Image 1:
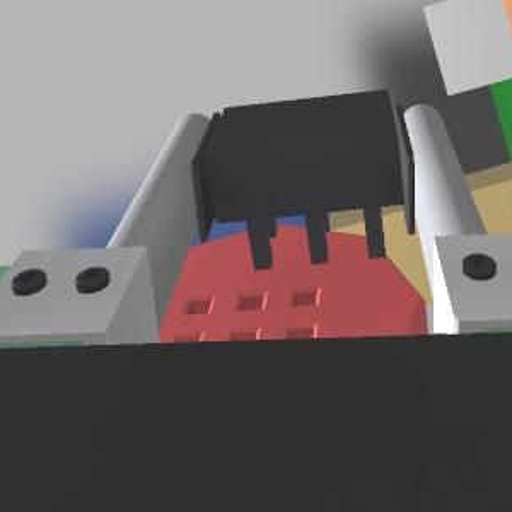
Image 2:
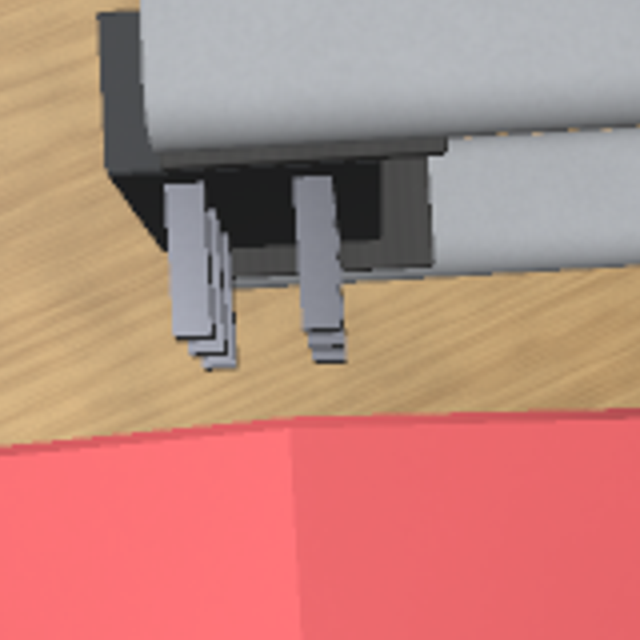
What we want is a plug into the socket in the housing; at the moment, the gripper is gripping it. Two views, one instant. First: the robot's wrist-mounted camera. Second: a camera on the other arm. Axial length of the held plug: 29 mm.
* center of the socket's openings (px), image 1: (247,318)
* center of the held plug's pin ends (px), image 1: (320,243)
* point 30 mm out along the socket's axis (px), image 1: (224,193)
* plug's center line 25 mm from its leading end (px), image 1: (305,138)
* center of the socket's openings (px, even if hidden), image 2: (347,448)
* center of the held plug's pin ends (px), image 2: (267,351)
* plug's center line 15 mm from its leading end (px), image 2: (259,204)
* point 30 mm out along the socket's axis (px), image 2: (328,121)
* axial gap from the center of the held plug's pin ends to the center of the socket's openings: 11.5 mm
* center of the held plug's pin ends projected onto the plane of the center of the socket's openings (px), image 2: (274,464)
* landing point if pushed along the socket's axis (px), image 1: (327,288)
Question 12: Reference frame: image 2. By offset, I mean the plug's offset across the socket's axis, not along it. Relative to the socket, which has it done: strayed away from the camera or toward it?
away
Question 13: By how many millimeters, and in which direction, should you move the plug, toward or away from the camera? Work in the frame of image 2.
17.4 mm toward the camera
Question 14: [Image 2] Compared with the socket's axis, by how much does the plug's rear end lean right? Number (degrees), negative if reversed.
0
